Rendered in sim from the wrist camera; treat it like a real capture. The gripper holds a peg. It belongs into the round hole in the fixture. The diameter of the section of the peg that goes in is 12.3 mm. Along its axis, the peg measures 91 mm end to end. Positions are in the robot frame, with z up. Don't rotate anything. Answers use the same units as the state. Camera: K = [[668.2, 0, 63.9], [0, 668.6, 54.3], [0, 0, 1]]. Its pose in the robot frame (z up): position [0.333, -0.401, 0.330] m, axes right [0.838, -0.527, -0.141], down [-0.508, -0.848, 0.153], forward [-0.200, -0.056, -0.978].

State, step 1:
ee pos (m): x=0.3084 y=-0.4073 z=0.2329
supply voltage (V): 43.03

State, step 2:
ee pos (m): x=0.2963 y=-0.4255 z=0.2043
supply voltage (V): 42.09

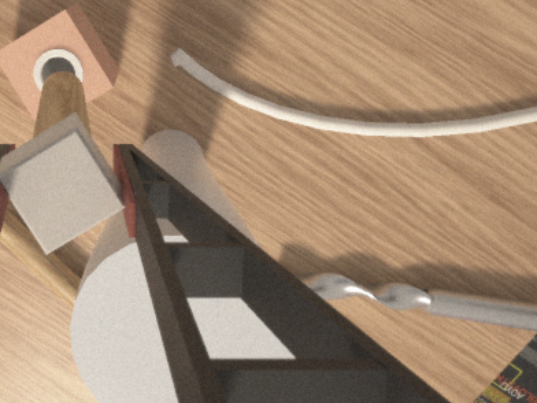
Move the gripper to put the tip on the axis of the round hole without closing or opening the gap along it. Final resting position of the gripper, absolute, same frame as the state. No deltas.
x=0.2827 y=-0.4255 z=0.2043
